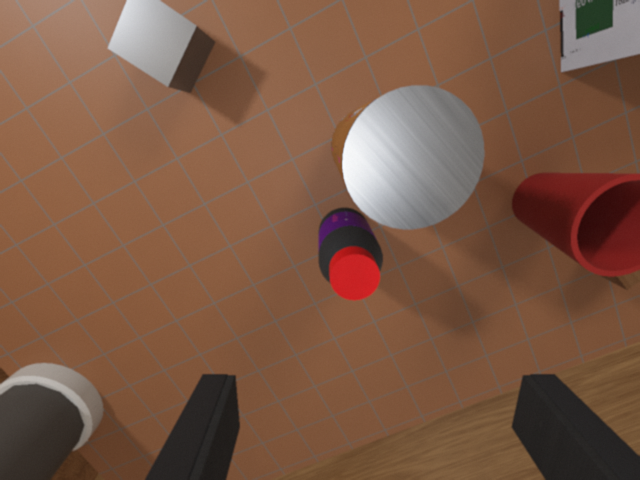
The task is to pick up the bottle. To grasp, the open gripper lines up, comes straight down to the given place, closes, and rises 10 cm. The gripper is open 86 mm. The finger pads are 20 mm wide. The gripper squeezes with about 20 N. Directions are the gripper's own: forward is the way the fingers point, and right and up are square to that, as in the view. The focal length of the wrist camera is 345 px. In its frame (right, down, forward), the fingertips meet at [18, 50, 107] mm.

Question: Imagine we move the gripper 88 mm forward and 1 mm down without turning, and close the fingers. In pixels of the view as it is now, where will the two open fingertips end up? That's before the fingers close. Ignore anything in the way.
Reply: [274, 282] and [430, 282]

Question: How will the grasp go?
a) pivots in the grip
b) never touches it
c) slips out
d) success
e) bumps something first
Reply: b
